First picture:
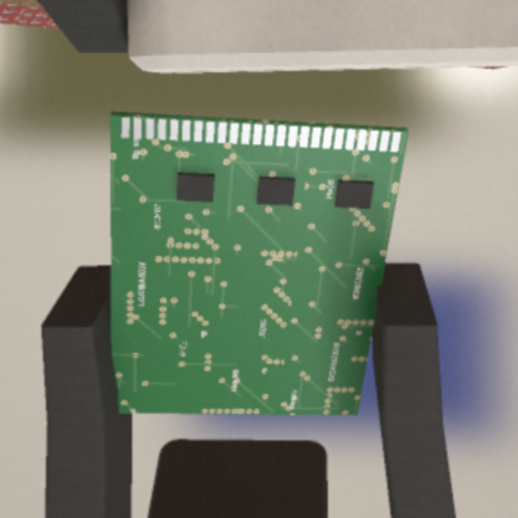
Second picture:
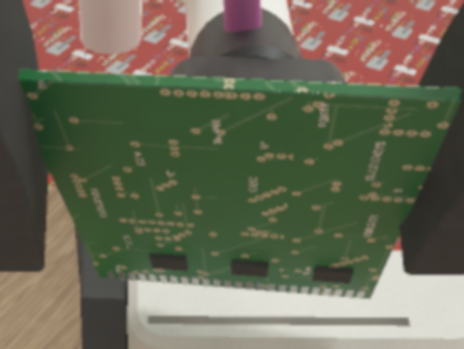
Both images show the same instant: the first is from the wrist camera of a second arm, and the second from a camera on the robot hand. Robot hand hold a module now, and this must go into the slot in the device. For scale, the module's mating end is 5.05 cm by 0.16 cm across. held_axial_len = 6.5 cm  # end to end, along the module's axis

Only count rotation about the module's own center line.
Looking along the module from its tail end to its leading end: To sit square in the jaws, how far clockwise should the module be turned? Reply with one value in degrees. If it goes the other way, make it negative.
-7

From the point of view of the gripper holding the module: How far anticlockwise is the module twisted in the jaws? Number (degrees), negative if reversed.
-7

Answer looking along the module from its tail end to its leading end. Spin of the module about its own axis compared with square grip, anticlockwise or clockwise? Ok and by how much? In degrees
7° clockwise

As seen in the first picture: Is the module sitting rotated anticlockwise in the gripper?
yes
